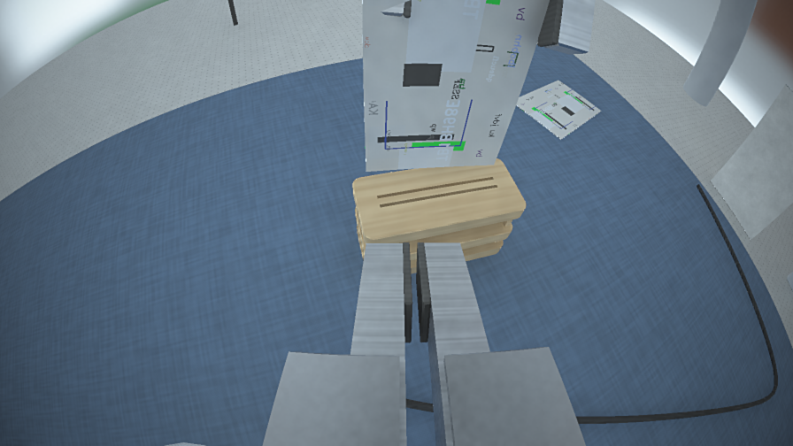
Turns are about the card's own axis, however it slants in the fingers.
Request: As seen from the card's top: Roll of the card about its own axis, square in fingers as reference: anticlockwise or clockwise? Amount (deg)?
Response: anticlockwise, 15°
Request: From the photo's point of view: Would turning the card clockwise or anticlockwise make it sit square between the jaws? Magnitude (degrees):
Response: clockwise, 15°
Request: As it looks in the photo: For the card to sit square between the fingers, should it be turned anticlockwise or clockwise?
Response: clockwise
